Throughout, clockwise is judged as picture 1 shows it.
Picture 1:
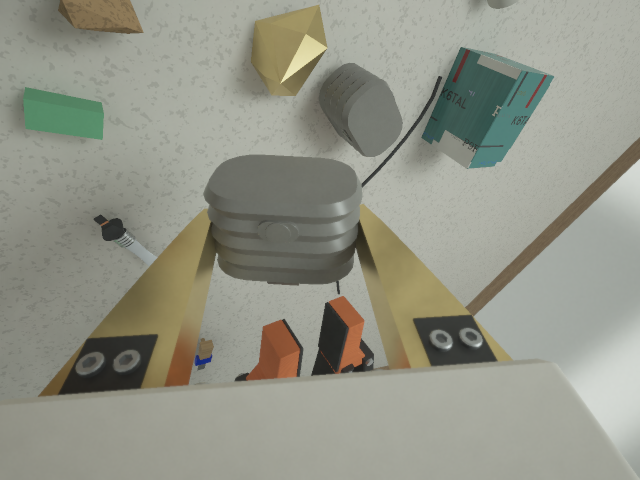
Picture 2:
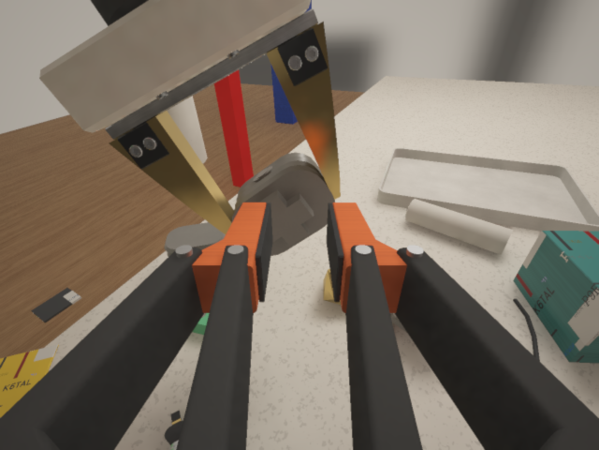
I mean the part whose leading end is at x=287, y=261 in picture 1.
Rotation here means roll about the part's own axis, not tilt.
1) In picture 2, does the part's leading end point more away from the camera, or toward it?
toward

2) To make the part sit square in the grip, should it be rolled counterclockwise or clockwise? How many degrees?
9 degrees counterclockwise
